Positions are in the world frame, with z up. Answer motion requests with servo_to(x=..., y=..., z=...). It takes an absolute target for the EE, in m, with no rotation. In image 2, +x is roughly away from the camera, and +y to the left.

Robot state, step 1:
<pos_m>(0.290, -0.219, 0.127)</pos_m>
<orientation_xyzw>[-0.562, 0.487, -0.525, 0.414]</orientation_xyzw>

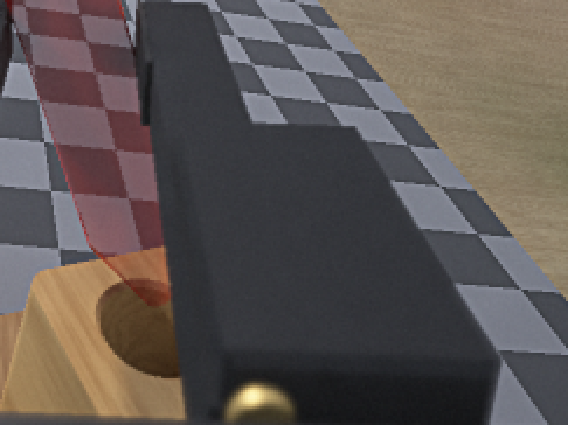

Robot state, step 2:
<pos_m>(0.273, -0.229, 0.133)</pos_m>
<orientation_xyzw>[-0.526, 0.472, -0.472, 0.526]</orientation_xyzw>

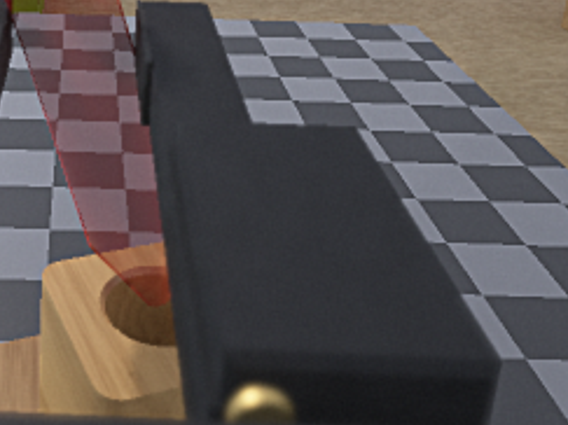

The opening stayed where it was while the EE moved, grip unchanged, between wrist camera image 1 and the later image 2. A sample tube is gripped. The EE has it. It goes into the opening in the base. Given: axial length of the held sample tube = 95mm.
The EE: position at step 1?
(0.290, -0.219, 0.127)
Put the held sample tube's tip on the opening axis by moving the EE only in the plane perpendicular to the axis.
servo_to(x=0.274, y=-0.229, z=0.133)
